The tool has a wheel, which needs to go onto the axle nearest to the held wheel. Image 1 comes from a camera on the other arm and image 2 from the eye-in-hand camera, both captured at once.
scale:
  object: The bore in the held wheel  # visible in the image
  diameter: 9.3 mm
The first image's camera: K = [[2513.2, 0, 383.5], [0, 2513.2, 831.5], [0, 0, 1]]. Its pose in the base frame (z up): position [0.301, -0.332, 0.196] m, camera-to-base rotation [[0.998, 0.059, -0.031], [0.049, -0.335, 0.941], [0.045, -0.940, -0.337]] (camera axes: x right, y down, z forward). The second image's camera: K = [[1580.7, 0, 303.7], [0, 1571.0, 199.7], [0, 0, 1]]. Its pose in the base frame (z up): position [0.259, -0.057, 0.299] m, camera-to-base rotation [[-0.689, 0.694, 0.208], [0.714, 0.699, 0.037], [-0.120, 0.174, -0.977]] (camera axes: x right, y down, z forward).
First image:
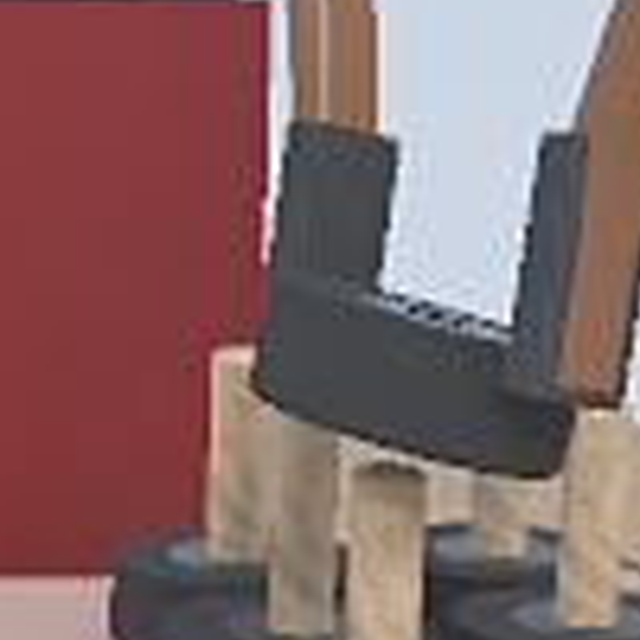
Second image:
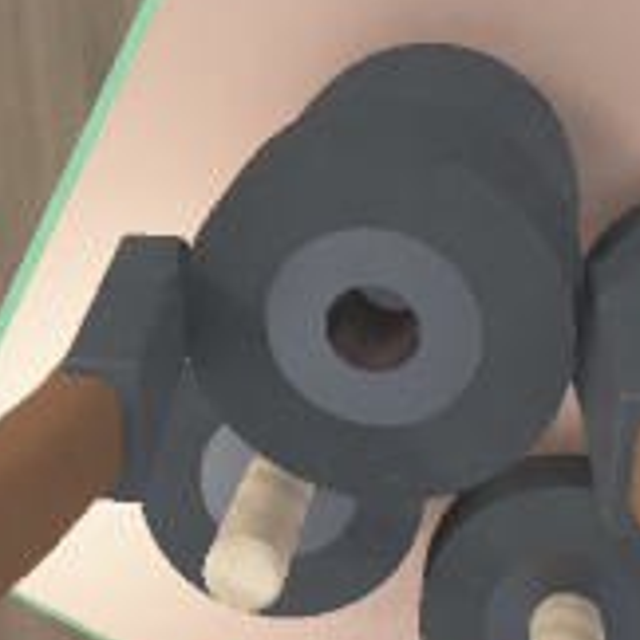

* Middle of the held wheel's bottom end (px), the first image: (403,432)
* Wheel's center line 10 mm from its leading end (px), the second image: (380,312)
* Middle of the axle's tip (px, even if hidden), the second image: (411,253)
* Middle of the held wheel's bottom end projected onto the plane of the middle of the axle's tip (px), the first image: (401,469)
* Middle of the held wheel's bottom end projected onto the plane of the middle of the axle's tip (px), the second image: (400,261)
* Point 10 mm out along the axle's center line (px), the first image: (393,383)
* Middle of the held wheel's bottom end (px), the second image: (397,270)
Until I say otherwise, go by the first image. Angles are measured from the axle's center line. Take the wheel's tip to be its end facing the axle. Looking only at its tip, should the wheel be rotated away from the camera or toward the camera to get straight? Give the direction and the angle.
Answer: Away from the camera, 3°
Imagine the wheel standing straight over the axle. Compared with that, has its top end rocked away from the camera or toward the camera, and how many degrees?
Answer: Away from the camera, 3 degrees.
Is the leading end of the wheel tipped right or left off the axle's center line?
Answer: Left
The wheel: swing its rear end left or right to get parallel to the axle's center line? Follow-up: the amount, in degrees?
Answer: Left, 13°
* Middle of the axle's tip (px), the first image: (389,468)
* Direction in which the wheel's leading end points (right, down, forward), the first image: [-0.27, 0.92, 0.27]
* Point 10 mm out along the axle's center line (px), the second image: (405,274)
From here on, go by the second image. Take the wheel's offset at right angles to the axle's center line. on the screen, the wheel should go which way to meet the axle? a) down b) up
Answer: b
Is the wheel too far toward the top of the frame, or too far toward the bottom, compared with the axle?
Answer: Too far toward the bottom
